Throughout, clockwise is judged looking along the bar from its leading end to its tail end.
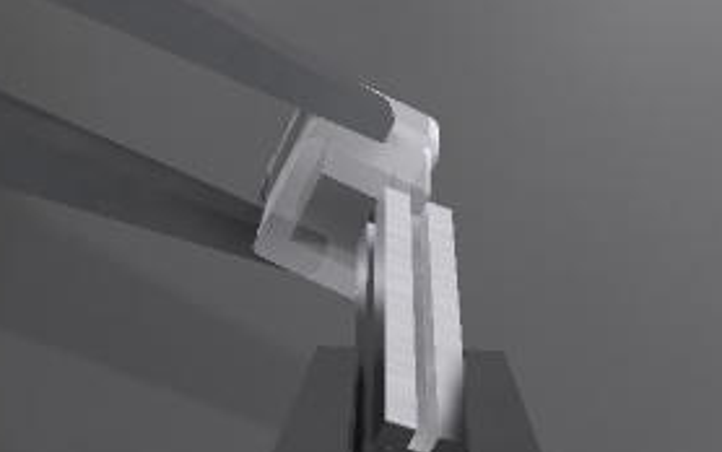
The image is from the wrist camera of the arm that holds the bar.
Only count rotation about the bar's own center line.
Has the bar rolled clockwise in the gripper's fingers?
No

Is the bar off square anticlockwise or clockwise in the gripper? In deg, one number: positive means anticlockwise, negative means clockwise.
22
